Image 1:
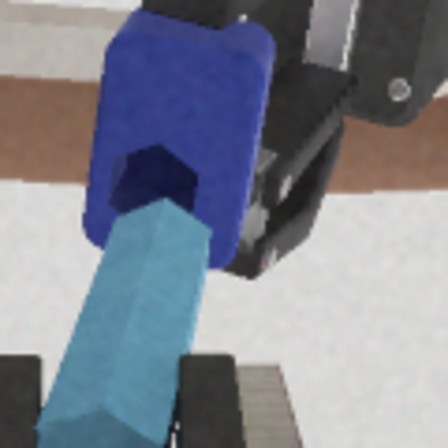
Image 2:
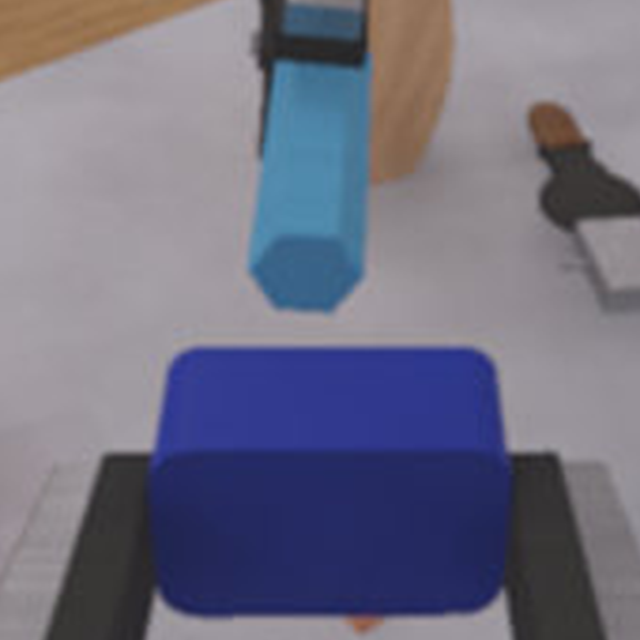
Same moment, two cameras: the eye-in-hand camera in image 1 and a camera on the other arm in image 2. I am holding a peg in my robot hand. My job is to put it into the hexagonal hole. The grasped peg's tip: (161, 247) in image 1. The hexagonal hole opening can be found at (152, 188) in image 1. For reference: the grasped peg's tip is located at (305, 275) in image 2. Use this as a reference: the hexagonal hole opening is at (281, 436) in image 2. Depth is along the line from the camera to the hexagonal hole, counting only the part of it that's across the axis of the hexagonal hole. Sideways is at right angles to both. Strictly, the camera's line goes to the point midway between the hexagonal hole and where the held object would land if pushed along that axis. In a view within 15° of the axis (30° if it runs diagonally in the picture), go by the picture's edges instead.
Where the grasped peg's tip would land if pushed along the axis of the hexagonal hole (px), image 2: (299, 403)
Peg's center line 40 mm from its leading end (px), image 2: (321, 95)
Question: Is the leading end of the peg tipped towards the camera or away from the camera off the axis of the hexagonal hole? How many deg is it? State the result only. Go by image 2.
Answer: Away, 3°
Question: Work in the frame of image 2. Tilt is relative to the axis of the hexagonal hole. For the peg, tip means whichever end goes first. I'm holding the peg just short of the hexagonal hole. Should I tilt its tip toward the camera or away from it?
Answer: Toward the camera.
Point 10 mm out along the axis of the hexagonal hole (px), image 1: (140, 216)
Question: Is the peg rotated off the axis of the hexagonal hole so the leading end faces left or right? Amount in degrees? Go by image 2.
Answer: Left, 1°
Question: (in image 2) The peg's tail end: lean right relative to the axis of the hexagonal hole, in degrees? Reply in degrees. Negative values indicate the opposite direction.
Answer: 1
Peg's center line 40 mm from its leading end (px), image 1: (116, 404)
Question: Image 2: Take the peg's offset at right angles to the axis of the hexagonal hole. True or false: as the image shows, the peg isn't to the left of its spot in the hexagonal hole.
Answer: True
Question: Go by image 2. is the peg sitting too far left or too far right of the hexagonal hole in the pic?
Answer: too far right
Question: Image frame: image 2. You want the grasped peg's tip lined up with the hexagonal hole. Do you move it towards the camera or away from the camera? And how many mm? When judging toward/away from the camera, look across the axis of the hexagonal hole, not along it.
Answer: Away, 5.0 mm
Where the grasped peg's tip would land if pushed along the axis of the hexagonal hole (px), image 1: (187, 183)
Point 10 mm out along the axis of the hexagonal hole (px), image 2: (285, 374)
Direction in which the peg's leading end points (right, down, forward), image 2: [0.01, 0.56, -0.83]
